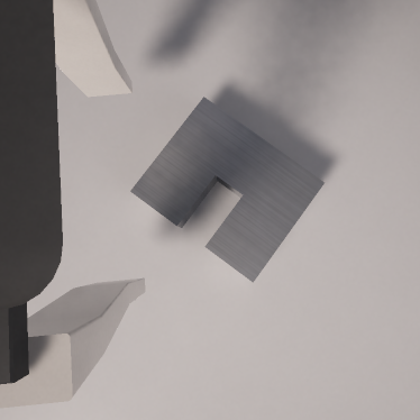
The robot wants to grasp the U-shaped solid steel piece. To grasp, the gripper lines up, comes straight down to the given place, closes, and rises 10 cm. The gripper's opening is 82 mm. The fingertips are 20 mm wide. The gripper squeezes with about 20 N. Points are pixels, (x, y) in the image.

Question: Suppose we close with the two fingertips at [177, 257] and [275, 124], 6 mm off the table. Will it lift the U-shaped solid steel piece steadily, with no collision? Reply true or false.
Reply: true
